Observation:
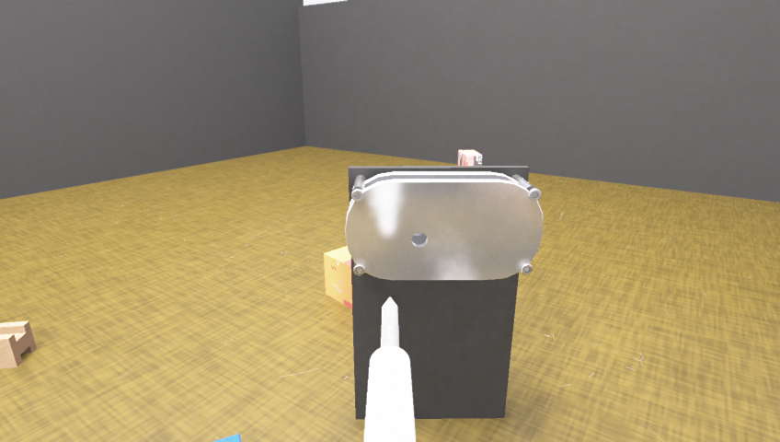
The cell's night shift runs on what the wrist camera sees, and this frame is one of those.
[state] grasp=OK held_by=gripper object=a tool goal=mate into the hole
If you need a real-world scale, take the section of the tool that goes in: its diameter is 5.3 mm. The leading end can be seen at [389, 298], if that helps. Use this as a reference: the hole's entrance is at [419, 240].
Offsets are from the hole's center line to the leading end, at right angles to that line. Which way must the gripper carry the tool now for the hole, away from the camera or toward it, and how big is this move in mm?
Toward the camera, 8 mm.

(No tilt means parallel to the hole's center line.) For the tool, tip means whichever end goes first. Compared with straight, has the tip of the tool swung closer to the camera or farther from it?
farther

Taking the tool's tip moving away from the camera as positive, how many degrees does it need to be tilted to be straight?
-2°

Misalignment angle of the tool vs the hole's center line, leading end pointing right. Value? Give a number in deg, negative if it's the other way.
0
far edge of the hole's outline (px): [420, 247]
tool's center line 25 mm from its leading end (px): [389, 336]
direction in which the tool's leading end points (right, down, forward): [0.00, -0.28, 0.96]
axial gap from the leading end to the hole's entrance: 32 mm
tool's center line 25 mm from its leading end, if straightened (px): [390, 338]
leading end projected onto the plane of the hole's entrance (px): [389, 261]
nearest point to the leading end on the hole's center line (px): [426, 273]
